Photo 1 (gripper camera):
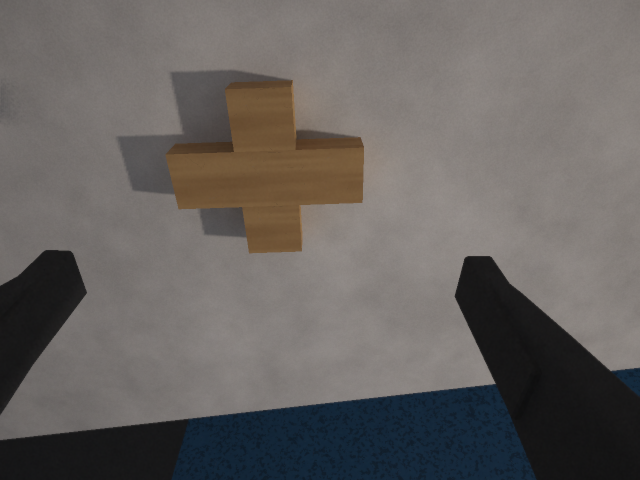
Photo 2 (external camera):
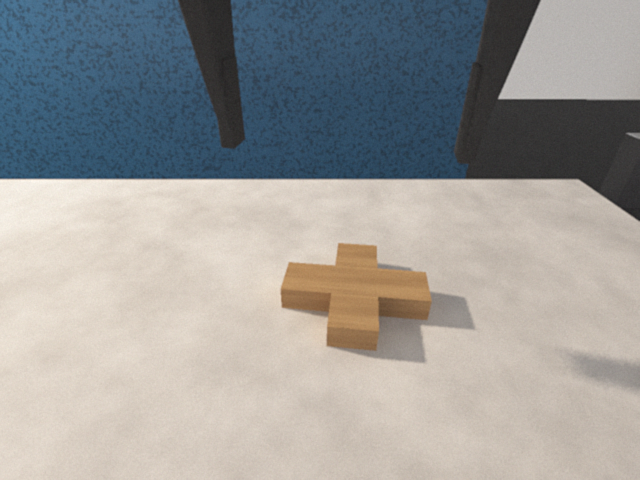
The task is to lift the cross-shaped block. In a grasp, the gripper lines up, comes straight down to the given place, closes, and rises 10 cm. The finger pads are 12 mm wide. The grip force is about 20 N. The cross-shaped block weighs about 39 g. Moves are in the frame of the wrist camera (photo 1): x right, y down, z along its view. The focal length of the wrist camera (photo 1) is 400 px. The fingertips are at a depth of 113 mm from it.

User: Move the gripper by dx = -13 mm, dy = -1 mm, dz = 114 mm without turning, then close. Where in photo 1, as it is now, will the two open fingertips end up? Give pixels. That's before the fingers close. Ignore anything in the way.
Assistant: (179, 254) and (367, 256)

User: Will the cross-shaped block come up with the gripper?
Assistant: No
